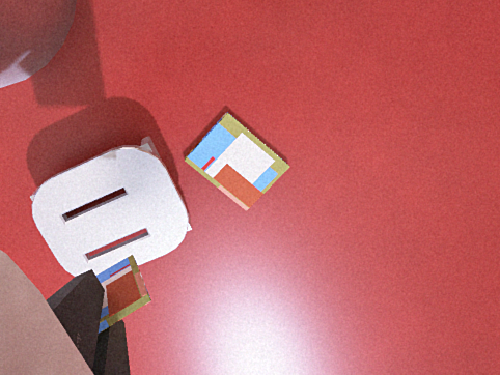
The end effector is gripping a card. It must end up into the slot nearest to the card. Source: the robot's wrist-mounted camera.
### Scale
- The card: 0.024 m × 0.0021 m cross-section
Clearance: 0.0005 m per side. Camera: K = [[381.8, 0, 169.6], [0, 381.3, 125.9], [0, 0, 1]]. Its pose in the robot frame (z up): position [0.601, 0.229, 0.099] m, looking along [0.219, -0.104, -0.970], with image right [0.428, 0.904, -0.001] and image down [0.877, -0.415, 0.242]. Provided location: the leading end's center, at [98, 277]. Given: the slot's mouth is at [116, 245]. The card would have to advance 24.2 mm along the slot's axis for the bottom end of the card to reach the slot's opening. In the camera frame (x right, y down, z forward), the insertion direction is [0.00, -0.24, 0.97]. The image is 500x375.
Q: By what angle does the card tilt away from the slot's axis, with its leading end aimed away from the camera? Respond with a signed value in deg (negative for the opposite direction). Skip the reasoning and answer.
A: 19
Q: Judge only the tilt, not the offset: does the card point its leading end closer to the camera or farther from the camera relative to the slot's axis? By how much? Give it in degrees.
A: Farther, 19°
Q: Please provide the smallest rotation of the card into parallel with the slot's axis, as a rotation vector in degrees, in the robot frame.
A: [18, 10, 0]
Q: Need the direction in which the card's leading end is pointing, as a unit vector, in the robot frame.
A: [0.17, -0.31, -0.94]
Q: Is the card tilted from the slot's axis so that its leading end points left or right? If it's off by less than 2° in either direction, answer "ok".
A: Left
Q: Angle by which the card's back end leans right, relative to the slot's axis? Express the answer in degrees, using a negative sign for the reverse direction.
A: 7
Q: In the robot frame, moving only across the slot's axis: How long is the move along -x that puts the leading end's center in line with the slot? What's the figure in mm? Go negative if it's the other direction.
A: -4.4
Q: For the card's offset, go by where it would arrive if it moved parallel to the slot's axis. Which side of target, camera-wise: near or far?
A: Near.
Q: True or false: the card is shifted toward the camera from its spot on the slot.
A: True
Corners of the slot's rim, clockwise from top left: [84, 255], [145, 228], [149, 235], [88, 261]
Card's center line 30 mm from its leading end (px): [101, 322]
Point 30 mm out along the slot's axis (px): [102, 302]
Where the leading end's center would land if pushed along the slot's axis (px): [110, 235]
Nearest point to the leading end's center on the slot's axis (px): [105, 288]
